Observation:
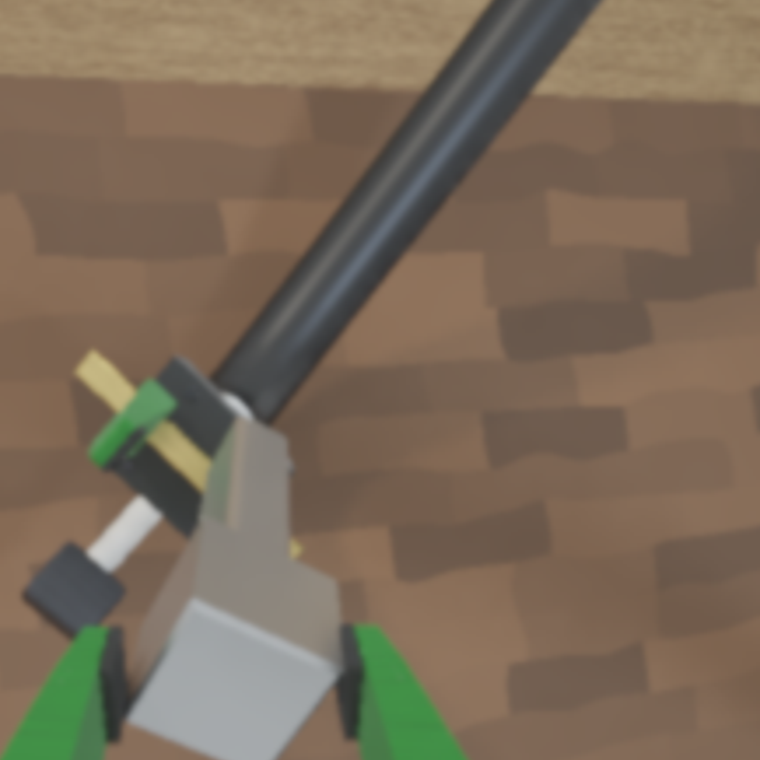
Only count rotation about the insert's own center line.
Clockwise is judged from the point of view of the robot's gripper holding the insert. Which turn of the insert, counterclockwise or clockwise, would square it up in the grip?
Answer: Counterclockwise
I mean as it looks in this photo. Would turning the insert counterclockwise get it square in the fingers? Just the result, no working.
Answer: Yes
